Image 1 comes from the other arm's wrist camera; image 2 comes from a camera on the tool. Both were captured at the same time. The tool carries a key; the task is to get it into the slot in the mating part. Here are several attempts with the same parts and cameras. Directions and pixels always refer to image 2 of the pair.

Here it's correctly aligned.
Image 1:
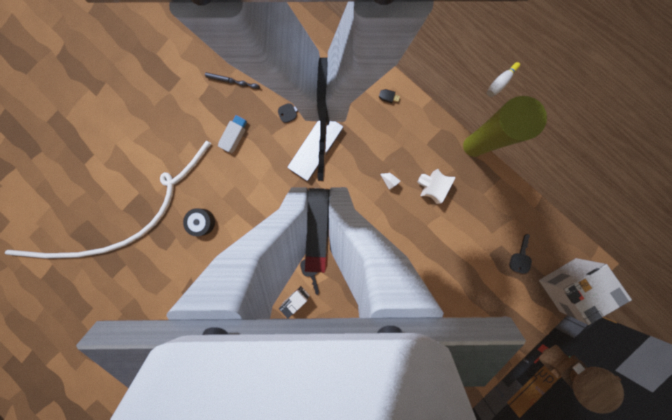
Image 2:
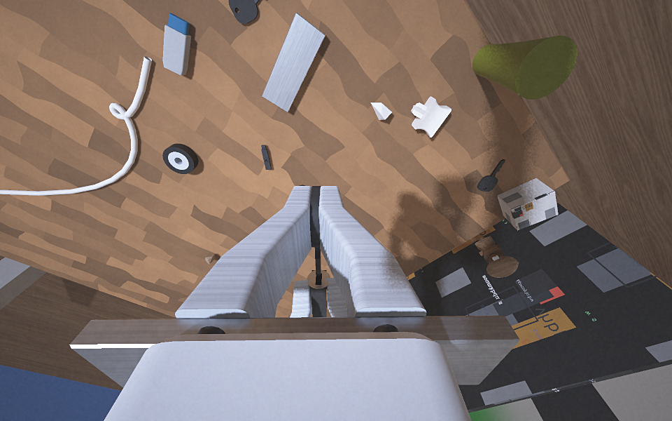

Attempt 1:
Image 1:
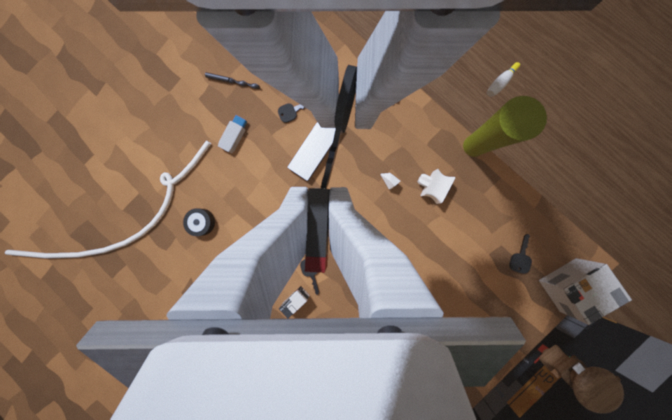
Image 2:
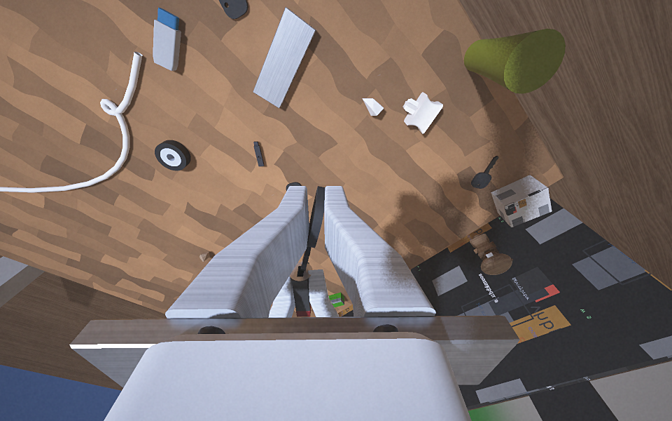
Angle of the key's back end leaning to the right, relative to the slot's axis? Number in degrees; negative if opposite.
11.7
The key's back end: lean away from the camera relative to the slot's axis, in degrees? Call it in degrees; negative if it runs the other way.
-6.2
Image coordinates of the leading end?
[303, 269]
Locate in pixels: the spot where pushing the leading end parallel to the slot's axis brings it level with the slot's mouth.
[303, 270]

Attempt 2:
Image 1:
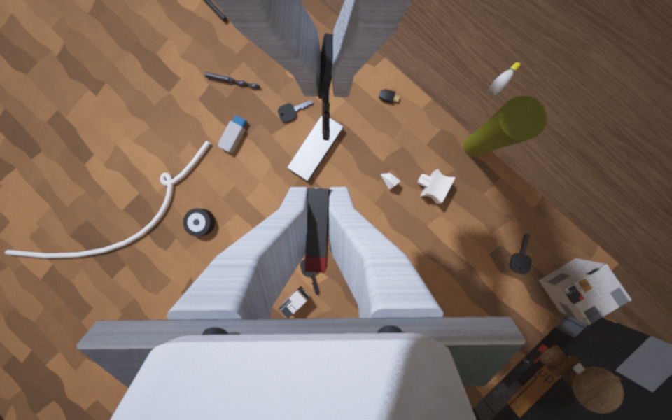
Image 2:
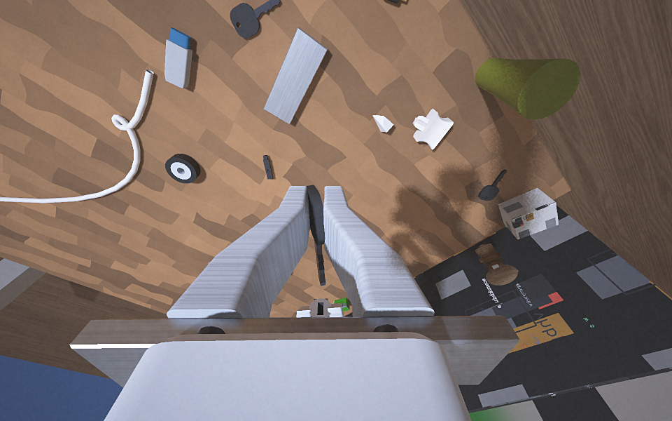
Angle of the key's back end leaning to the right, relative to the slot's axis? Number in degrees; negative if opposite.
-3.7
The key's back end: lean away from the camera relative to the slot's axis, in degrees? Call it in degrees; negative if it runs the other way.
13.3
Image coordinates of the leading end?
[322, 284]
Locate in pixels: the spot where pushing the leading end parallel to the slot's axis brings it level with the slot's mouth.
[323, 308]

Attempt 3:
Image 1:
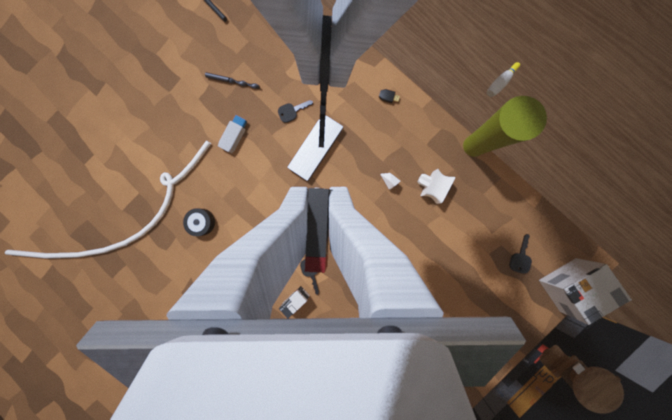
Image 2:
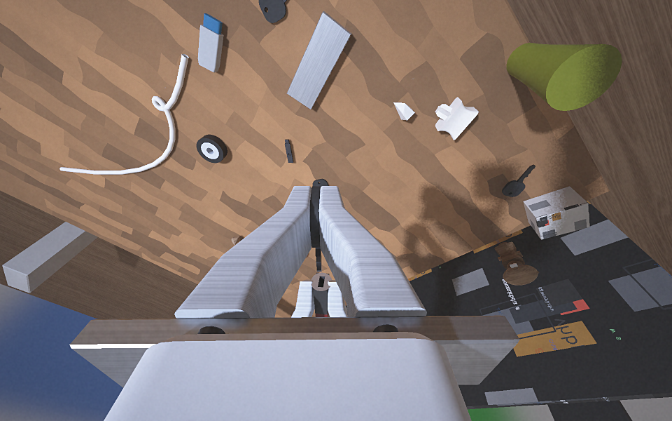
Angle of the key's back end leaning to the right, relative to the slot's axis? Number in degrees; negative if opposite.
0.0
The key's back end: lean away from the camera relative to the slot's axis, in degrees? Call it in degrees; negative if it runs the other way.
0.0
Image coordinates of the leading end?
[319, 270]
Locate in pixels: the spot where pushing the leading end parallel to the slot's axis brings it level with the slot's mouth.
[320, 288]

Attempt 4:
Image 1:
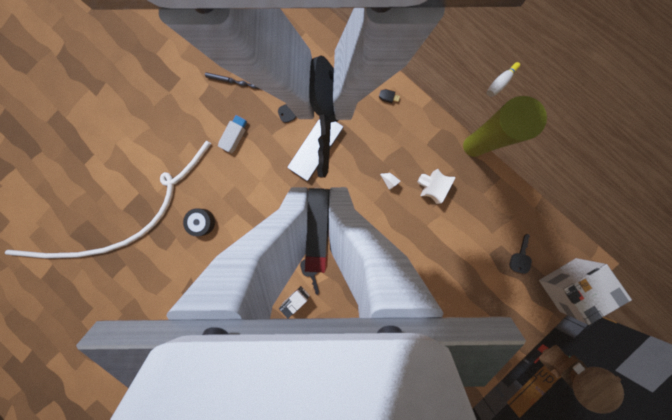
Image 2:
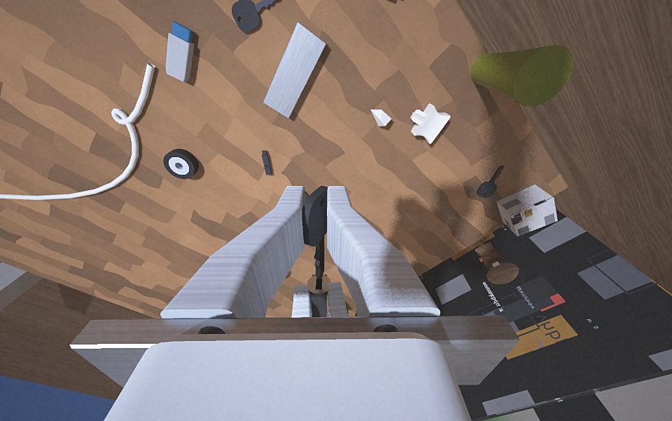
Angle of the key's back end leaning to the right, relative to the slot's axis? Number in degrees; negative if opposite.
0.4
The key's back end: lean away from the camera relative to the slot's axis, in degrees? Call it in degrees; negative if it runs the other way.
1.5
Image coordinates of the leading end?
[319, 276]
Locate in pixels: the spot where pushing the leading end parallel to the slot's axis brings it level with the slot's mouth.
[319, 283]

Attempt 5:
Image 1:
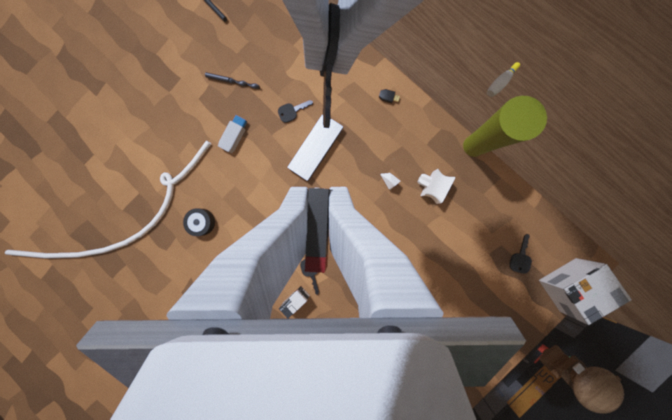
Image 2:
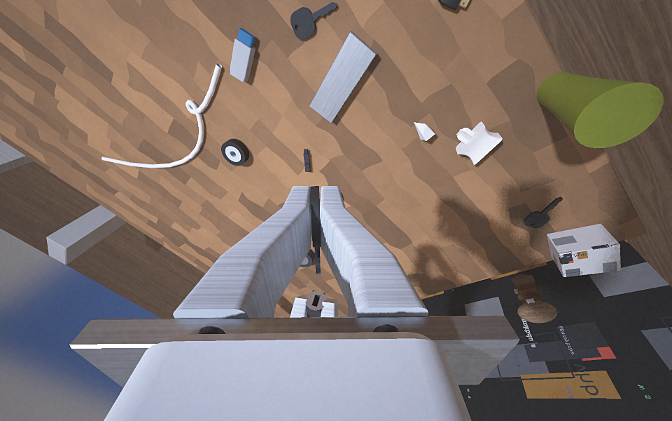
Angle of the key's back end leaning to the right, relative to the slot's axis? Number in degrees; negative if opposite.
-0.9
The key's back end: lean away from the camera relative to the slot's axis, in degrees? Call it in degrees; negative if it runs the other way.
1.6
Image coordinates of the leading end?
[318, 272]
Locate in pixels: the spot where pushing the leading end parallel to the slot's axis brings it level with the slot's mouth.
[318, 300]
